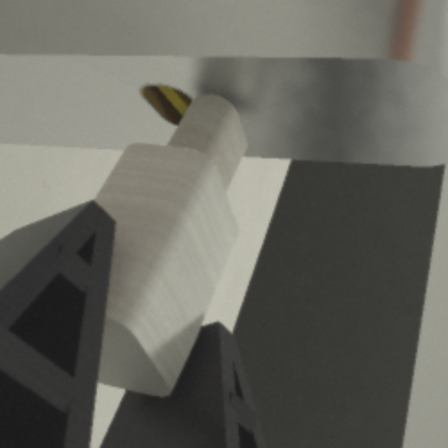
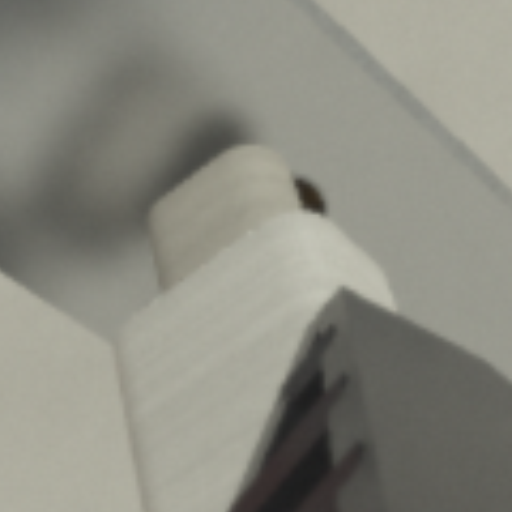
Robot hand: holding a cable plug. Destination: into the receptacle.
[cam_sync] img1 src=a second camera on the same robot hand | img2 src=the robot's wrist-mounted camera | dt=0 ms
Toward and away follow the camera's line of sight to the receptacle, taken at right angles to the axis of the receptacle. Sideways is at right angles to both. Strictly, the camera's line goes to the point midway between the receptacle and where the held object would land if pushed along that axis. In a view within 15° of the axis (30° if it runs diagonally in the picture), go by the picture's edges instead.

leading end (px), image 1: (220, 124)
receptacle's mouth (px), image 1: (176, 108)
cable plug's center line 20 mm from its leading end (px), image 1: (158, 245)
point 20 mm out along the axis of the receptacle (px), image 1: (132, 246)
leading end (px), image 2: (217, 200)
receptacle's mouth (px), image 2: (259, 246)
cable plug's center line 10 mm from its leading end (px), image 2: (242, 292)
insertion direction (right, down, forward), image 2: [-0.40, -0.54, 0.74]
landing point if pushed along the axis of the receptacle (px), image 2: (209, 189)
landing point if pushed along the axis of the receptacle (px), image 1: (223, 113)
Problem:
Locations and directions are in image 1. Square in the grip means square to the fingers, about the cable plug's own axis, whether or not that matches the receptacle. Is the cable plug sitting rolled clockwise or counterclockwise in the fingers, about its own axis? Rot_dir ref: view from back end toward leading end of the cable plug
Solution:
clockwise
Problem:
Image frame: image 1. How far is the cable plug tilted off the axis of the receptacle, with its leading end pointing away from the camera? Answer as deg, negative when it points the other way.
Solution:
+14
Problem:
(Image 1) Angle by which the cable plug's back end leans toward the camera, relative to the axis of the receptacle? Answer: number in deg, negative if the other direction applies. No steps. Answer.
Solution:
+14
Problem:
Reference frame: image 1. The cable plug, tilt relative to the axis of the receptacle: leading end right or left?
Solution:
right
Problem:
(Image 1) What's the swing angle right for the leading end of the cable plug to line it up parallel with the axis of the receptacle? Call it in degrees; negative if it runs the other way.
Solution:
-10
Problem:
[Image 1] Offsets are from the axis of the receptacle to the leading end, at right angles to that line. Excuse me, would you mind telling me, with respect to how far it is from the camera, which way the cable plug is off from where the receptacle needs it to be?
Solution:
Too near the camera
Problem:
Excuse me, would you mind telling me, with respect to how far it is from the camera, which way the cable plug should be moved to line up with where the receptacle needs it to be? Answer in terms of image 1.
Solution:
Farther from the camera
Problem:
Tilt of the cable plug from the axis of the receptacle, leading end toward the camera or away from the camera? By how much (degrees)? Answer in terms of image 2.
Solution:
4 degrees toward
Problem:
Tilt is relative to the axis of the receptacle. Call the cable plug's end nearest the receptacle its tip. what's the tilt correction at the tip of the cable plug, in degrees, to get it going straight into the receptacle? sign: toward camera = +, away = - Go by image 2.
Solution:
-4°
